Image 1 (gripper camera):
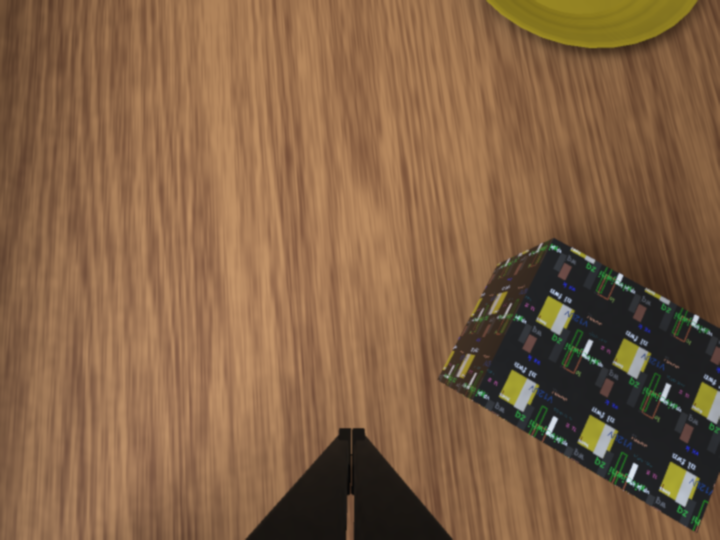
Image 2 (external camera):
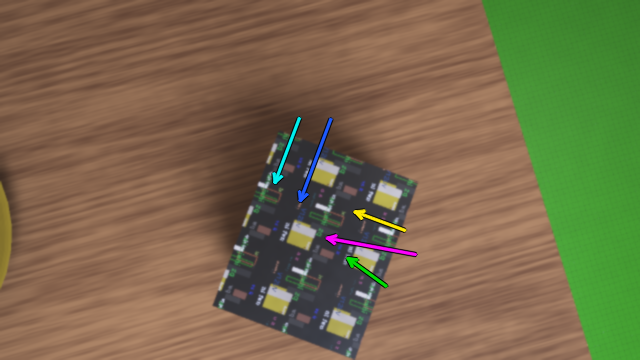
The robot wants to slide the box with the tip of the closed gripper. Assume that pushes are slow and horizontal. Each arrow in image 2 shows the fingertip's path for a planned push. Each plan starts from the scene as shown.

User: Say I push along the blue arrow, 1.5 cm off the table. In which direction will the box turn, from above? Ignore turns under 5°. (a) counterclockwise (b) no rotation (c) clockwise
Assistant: a

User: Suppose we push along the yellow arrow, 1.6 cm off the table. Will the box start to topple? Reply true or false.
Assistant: false
